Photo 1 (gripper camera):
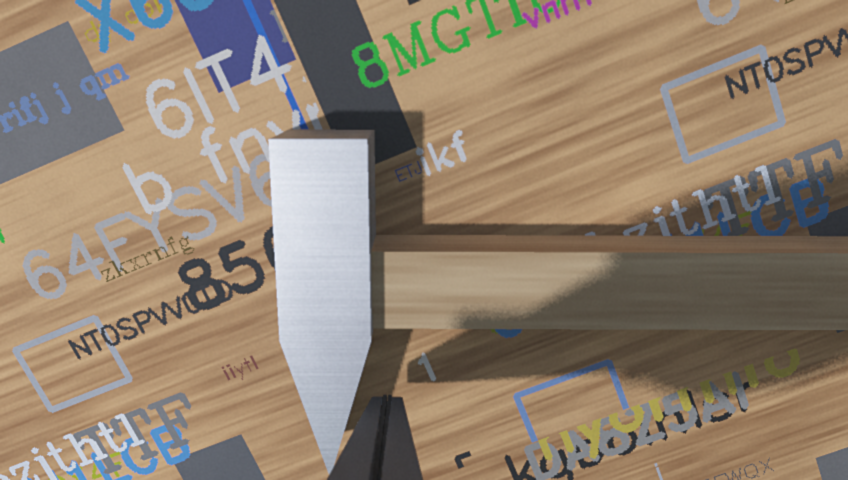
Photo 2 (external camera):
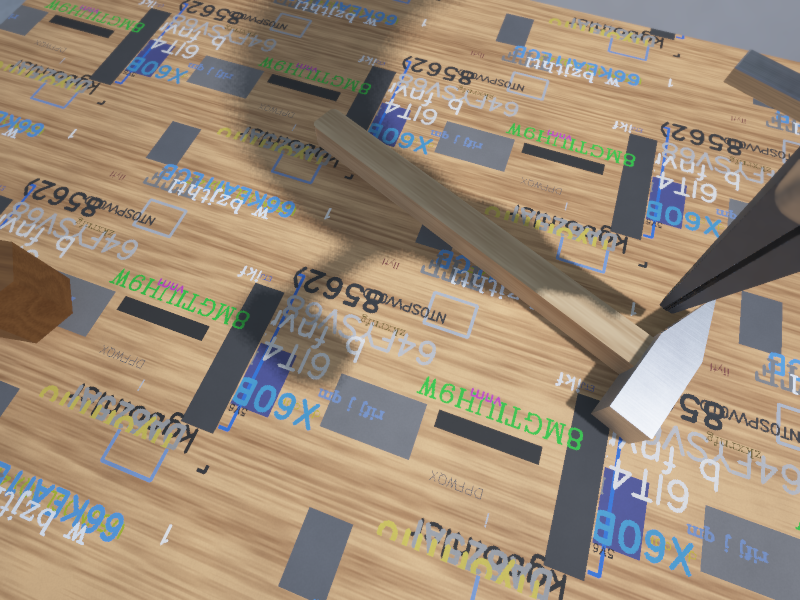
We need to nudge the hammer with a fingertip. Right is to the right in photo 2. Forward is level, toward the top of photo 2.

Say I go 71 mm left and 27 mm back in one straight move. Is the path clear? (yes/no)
no
